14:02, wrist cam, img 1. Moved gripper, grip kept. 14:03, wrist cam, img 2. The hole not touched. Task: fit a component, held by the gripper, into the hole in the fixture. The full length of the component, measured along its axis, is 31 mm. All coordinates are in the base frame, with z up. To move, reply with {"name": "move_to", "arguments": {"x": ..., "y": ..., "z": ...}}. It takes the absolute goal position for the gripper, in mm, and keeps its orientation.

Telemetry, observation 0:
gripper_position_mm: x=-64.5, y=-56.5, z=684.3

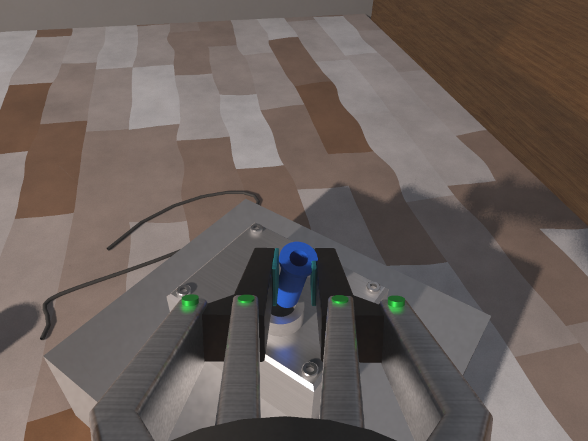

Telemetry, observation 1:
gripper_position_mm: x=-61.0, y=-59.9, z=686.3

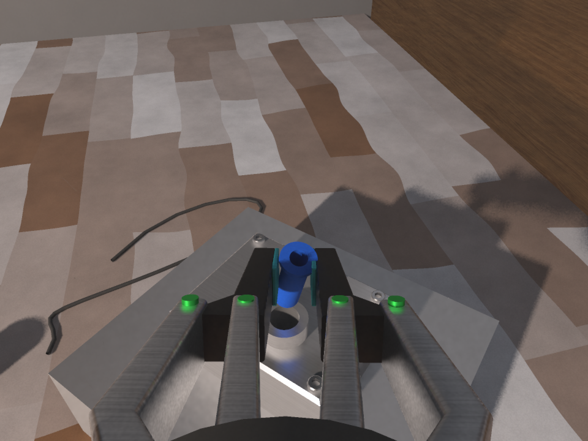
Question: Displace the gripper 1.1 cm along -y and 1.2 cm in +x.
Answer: {"name": "move_to", "arguments": {"x": -49.0, "y": -70.9, "z": 686.3}}
